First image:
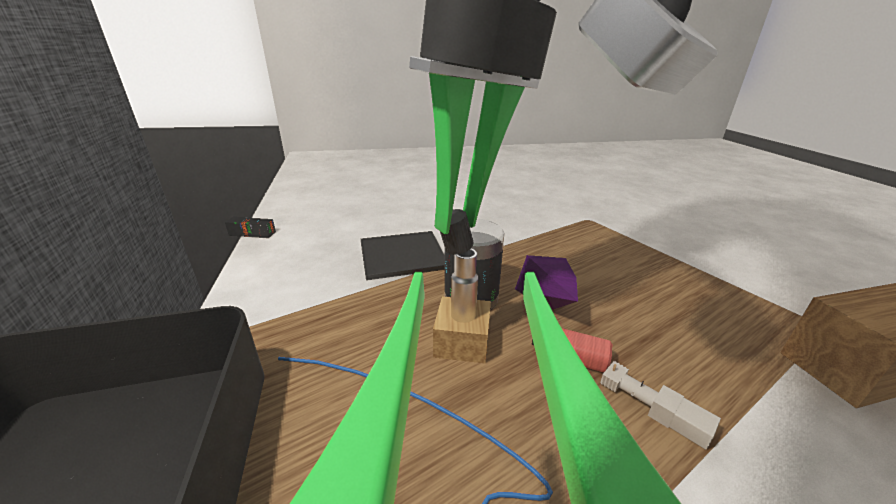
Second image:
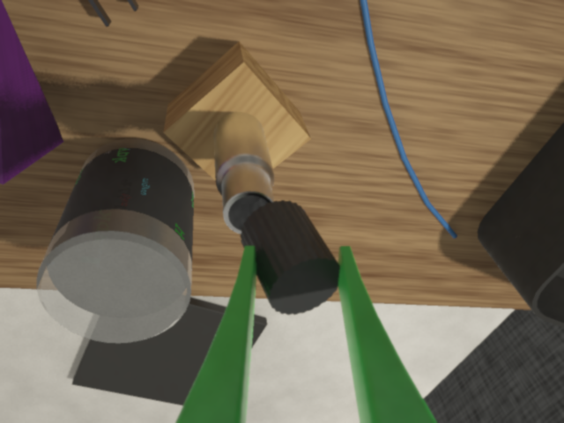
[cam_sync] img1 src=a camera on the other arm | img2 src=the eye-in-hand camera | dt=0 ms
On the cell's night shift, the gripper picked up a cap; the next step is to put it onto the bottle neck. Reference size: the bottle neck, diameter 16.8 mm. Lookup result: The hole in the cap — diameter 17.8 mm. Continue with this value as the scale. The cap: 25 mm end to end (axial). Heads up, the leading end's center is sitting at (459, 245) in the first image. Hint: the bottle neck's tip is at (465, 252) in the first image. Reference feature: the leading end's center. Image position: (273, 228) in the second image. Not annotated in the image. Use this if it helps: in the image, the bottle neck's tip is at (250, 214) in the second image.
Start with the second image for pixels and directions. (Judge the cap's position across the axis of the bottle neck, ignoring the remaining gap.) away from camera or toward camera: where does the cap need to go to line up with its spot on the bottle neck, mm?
toward camera, 1 mm

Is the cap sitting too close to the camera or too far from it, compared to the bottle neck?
Too far

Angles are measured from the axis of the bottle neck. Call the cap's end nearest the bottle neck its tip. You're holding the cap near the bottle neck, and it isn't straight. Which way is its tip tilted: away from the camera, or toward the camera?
toward

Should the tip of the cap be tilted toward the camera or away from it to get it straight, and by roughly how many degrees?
Away from the camera, 9°

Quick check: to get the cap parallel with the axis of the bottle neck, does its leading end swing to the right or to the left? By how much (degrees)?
13 deg right

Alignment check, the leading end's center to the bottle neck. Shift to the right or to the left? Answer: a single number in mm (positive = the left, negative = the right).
7

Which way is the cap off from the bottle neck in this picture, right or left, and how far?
Right, 7 mm
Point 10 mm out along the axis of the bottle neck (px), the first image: (466, 241)
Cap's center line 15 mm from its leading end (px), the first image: (454, 228)
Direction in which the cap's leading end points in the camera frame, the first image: [0.22, 0.81, 0.54]
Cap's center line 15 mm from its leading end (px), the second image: (292, 262)
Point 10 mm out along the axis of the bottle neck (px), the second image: (252, 232)
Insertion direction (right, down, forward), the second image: [-0.13, -0.55, 0.83]
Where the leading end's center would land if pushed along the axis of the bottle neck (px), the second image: (270, 213)
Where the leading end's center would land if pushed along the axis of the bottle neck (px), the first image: (459, 255)

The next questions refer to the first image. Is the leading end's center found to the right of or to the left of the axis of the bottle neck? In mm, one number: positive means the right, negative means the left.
-5

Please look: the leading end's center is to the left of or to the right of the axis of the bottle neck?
Left
